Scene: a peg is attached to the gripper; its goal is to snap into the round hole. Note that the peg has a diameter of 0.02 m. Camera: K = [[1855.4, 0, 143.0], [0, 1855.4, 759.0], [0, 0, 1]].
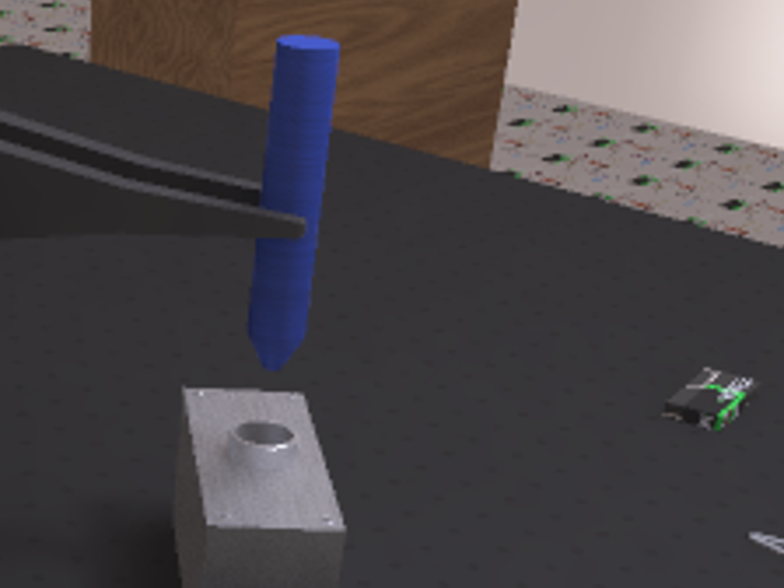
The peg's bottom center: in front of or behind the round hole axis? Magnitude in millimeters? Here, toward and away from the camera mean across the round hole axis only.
Hard to tell from this view: somewhere between 10.0 mm in front and 3.0 mm behind. I'd look again from closer, or from another side.
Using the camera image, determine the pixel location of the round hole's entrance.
(264, 433)
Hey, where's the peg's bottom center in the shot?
(272, 367)
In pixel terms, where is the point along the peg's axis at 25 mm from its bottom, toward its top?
(280, 296)
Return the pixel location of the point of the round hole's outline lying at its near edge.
(262, 444)
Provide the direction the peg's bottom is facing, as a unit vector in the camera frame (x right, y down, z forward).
[-0.07, 0.84, 0.54]
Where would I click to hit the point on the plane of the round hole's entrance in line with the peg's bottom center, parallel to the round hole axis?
(264, 433)
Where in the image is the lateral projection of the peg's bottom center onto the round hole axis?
(271, 367)
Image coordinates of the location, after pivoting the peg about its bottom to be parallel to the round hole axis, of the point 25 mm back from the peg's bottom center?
(279, 297)
